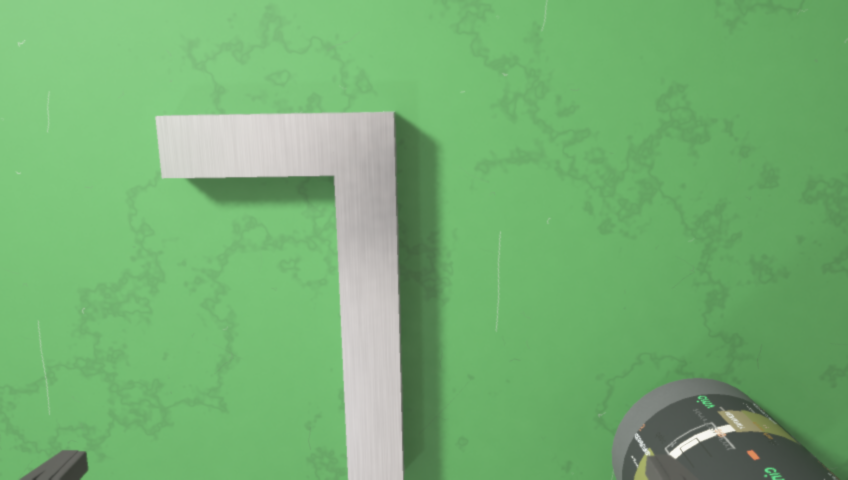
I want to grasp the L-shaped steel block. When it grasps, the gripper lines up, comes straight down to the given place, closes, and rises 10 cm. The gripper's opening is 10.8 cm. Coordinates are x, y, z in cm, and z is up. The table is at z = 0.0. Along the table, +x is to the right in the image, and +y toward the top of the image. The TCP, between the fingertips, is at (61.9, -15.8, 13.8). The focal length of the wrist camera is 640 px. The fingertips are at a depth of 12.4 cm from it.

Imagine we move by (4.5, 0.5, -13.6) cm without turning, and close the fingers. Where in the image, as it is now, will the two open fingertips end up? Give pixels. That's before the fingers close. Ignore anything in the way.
(372, 261) and (641, 263)

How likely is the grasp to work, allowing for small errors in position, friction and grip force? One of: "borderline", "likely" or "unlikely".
unlikely
